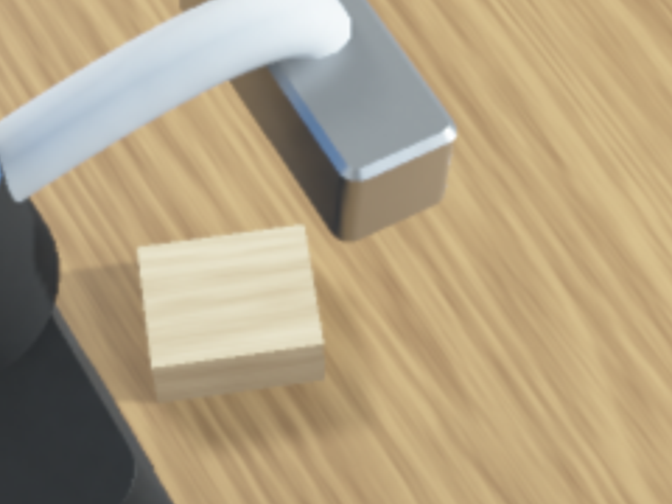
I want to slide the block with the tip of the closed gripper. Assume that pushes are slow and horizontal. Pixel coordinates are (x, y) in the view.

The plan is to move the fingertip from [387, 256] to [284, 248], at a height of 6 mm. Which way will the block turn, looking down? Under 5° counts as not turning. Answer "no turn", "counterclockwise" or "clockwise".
counterclockwise
